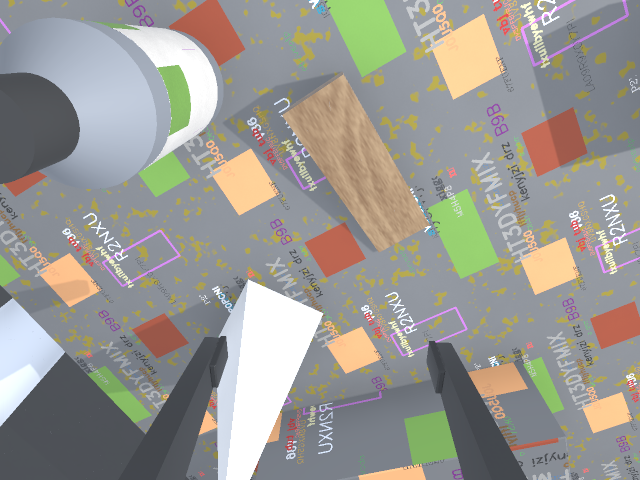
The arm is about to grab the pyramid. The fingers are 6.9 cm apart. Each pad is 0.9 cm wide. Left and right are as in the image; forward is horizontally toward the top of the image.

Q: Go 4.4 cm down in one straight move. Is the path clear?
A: Yes
